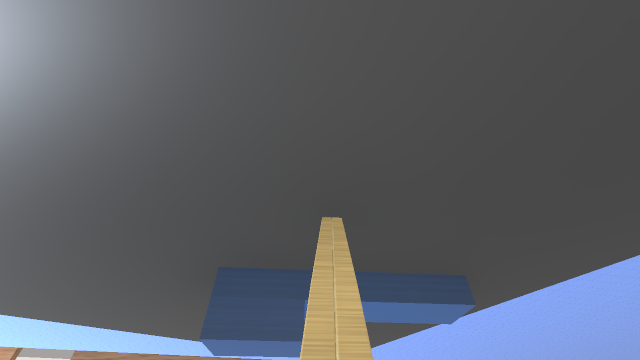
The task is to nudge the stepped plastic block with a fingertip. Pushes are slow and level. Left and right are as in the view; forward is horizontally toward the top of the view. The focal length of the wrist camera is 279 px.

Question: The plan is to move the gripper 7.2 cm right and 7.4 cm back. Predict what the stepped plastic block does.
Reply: It slides, and turns clockwise by about 10° (seen from above).
